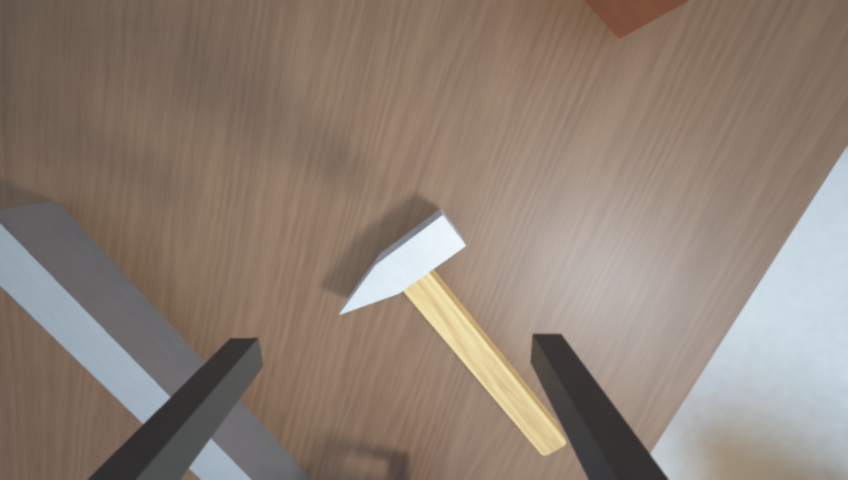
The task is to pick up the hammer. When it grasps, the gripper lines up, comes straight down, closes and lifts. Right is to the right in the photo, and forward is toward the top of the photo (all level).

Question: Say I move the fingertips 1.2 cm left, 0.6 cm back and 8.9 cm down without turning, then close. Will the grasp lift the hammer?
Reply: Yes.
